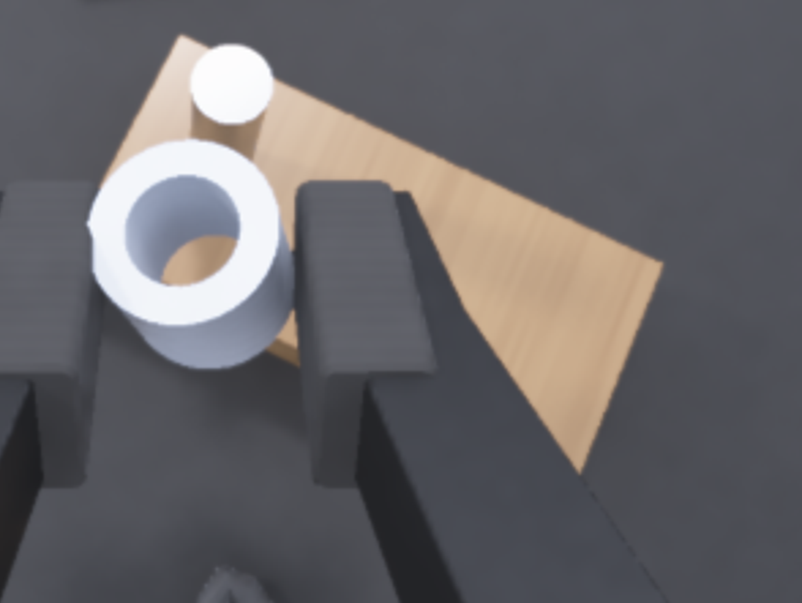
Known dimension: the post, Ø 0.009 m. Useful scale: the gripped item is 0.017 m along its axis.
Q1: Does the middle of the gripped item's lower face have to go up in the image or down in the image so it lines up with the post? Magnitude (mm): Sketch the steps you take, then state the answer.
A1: Leading end at (212, 284), post at (231, 84)
Gap along the axis ≈ 4.1 mm
Pushed straight on, it lands at (211, 289)
Its miss has a component of 205.1 px down in the image
Scale that way ≈ 8.88 px/mm
Offset = 205.1 / 8.88 = 23.1 mm
Answer: Up, 23.1 mm

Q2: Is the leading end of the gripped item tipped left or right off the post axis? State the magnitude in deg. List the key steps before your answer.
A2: Leading end at (212, 284)
10 mm back along its center line: (195, 253)
If it were straight, that would be at (215, 272)
The difference has a component of 20.0 px left
At about 10.35 px/mm, that's 20.0 / 10.35 = 1.9 mm
Its upper end leans asin(1.9 / 10) = 11° that way, so its leading end points right
Answer: Right, 11°

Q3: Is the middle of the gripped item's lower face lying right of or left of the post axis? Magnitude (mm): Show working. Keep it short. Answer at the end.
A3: Leading end at (212, 284), post at (231, 84)
Gap along the axis ≈ 4.1 mm
Pushed straight on, it lands at (211, 289)
Its miss has a component of 21.5 px left
Scale that way ≈ 9.06 px/mm
Offset = 21.5 / 9.06 = 2.4 mm
Answer: Left, 2.4 mm

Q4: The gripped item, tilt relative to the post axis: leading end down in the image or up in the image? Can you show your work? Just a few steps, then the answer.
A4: Leading end at (212, 284)
10 mm back along its center line: (195, 253)
If it were straight, that would be at (215, 272)
The difference has a component of 19.1 px up in the image
At about 10.32 px/mm, that's 19.1 / 10.32 = 1.9 mm
Its upper end leans asin(1.9 / 10) = 11° that way, so its leading end points down in the image
Answer: Down
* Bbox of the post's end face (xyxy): [192, 46, 271, 122]
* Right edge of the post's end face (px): (271, 84)
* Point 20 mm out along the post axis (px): (240, 24)
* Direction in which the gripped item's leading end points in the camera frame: [0.18, 0.41, 0.89]
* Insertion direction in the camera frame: [-0.01, 0.24, 0.97]
